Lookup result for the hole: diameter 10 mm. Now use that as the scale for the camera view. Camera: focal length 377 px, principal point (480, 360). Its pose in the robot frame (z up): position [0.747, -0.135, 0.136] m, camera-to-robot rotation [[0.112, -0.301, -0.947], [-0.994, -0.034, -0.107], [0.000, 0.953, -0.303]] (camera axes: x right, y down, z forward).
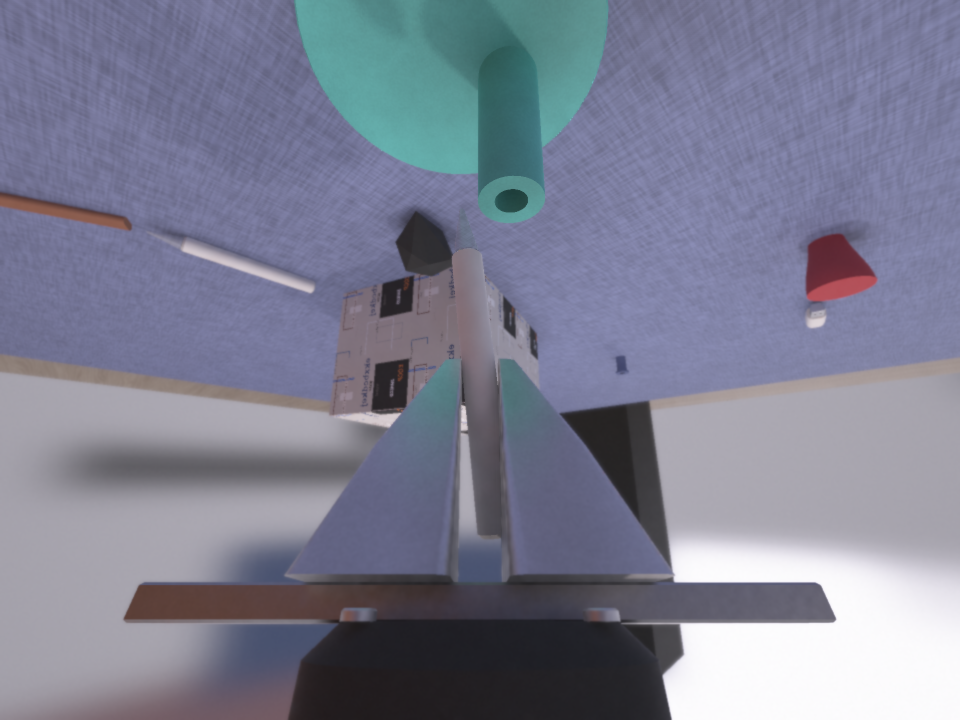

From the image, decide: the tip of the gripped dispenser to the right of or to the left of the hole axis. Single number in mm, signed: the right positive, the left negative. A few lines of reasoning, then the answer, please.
Tip at (461, 210), hole at (511, 201)
Gap along the axis ≈ 0.2 mm
Pushed straight in, it lands at (461, 209)
Its miss has a component of 49.6 px to the left
Scale that way ≈ 3.31 px/mm
Offset = 49.6 / 3.31 = 15.0 mm
Final answer: -15.0
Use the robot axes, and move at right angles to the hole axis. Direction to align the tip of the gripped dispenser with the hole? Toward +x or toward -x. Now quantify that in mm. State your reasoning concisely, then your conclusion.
Move to the right ≈ 15.0 mm, along [0.13, -0.99, 0.00]
Move further from the camera ≈ -3.2 mm, along [-0.99, -0.13, 0.00]
x: 15.0 × 0.13 + -3.2 × -0.99 = 5.1 mm
Final answer: 5.1 mm +x
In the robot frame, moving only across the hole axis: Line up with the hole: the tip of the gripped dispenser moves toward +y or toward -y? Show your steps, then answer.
Move to the right ≈ 15.0 mm, along [0.13, -0.99, 0.00]
Move further from the camera ≈ -3.2 mm, along [-0.99, -0.13, 0.00]
y: 15.0 × -0.99 + -3.2 × -0.13 = -14.4 mm
Final answer: -y
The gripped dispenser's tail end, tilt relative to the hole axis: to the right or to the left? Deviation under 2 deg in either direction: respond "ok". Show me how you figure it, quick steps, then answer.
Tip at (461, 210)
50 mm back along its center line: (478, 365)
If it were straight, that would be at (459, 366)
The difference has a component of 19.3 px to the right
At about 3.75 px/mm, that's 19.3 / 3.75 = 5.1 mm
Its tail end leans asin(5.1 / 50) = 6° that way, so its tip points to the left
Final answer: Right
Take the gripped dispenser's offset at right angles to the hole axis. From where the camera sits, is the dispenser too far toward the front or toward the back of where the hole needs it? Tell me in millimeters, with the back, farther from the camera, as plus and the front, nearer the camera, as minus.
+3.2 mm
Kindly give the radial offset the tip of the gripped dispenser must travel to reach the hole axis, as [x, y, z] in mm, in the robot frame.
[5.2, -14.4, 0.0]
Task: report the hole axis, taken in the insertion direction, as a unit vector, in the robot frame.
[0.00, 0.00, -1.00]
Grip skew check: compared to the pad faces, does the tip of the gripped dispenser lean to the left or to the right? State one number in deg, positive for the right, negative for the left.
-6
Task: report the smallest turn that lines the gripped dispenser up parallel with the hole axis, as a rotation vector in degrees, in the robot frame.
[-6, -1, 0]
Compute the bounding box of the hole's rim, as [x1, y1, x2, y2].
[494, 189, 528, 212]
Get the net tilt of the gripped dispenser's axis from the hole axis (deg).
6
